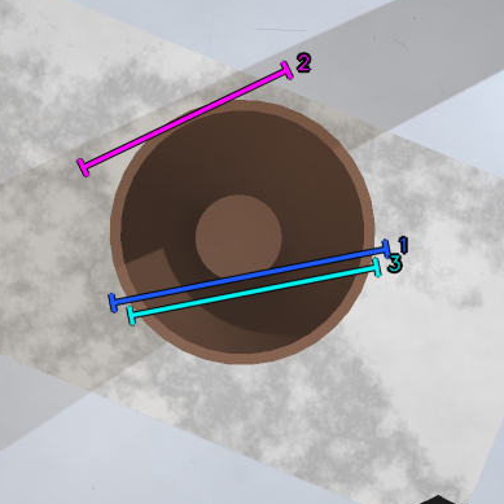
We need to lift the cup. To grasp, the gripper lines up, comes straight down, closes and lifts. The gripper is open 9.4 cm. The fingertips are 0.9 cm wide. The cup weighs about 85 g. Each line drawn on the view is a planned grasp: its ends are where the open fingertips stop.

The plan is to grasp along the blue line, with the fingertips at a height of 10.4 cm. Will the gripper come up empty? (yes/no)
no
